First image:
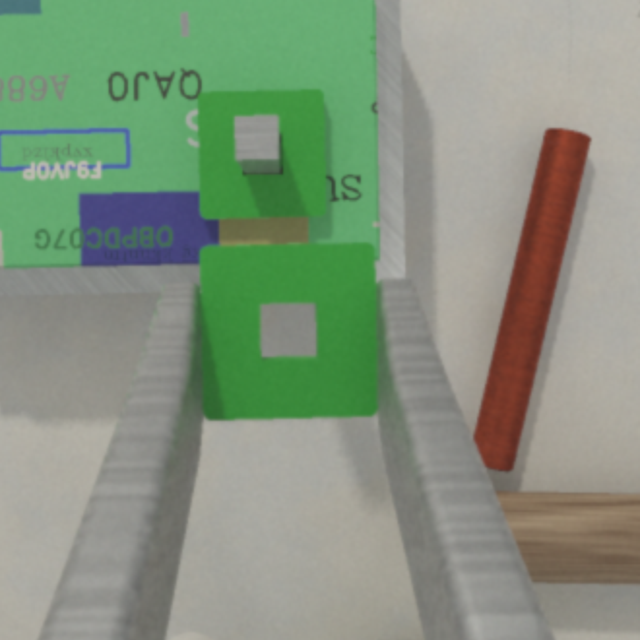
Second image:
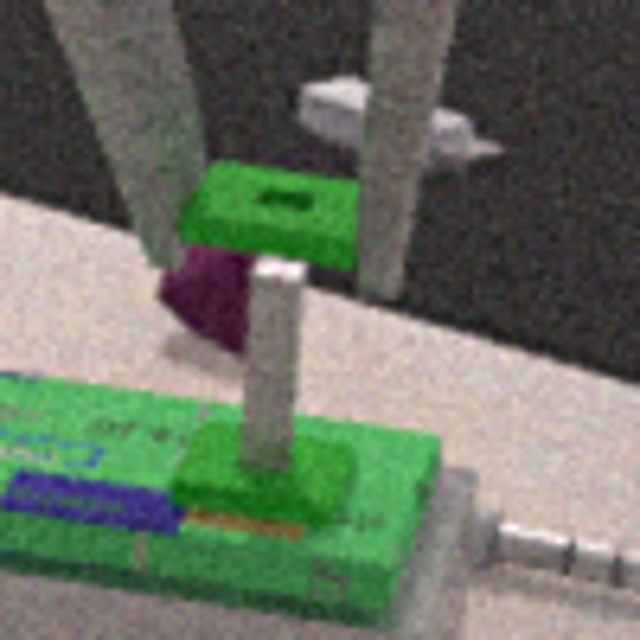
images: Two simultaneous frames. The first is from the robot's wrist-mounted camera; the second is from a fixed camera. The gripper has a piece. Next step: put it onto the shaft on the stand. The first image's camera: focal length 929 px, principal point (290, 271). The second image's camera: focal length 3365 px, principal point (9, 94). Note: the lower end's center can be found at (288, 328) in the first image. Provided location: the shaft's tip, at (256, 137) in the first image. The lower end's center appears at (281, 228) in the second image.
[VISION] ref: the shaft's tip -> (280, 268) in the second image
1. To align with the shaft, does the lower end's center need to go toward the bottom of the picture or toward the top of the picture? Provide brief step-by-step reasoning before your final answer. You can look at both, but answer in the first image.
Lower end at (288, 328), shaft at (256, 137)
Gap along the axis ≈ 15.3 mm
Pushed straight on, it lands at (288, 318)
Its miss has a component of 181.1 px toward the bottom of the picture
Scale that way ≈ 6.59 px/mm
Offset = 181.1 / 6.59 = 27.5 mm
Final answer: Up
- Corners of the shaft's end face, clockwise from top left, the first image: (234, 116), (277, 115), (278, 158), (235, 159)
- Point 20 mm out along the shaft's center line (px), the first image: (251, 121)
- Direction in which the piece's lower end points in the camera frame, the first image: [-0.03, -0.04, 1.00]
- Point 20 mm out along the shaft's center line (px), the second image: (290, 132)
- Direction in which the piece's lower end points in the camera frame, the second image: [-0.08, 0.95, 0.29]
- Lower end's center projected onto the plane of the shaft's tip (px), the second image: (273, 337)

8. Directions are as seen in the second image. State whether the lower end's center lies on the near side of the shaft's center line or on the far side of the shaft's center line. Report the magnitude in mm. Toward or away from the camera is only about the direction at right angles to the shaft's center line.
Near side, 27.9 mm

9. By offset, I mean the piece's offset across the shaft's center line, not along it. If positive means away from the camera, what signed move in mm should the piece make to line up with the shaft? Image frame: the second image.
+27.9 mm
